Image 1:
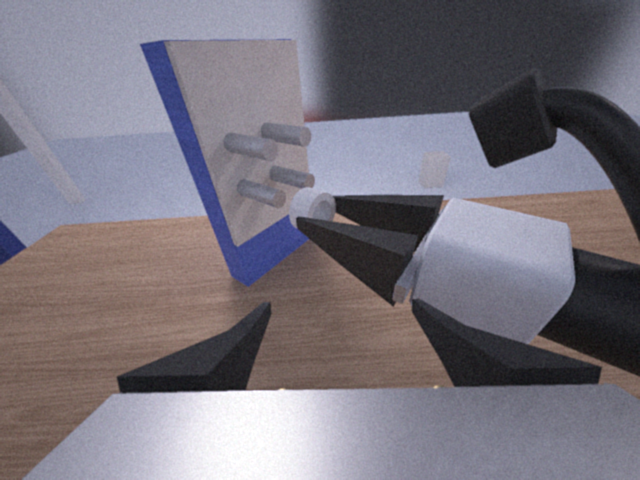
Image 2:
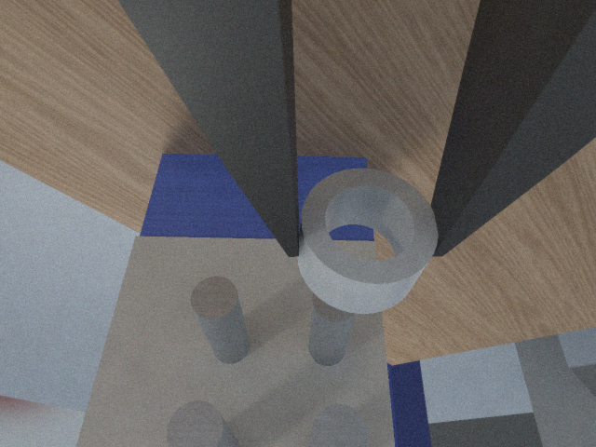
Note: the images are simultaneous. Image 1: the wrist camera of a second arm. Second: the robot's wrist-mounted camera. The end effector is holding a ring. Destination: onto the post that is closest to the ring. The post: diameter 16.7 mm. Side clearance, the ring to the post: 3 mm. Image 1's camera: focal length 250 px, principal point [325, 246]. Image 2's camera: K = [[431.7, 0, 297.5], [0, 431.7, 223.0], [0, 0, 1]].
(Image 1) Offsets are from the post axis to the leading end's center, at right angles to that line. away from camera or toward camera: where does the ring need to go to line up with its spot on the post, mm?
away from camera, 4 mm
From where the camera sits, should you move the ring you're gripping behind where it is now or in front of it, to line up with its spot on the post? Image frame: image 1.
Behind
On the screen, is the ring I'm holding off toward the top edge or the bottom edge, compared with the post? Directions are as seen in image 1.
bottom
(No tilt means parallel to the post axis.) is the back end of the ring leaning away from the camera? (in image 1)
no
